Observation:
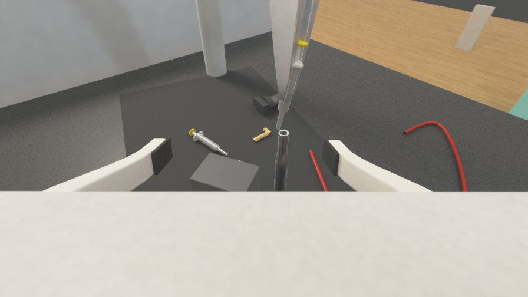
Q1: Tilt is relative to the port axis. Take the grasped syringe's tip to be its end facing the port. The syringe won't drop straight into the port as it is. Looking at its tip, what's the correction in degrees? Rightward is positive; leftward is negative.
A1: +10°
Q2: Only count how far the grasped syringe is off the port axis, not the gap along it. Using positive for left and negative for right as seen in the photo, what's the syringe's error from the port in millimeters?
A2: +5.7 mm
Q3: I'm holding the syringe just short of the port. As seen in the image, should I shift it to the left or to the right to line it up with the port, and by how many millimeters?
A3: To the right, 5.7 mm
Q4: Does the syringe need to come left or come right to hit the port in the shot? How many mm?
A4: Right, 5.7 mm
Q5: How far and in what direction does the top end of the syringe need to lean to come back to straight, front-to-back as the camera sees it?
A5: 5° toward the camera
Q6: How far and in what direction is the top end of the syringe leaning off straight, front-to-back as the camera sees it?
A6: 5° away from the camera
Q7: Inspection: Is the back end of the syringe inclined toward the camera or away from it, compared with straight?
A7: The back end is inclined 5° away from the camera.
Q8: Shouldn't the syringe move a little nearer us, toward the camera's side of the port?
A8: Yes
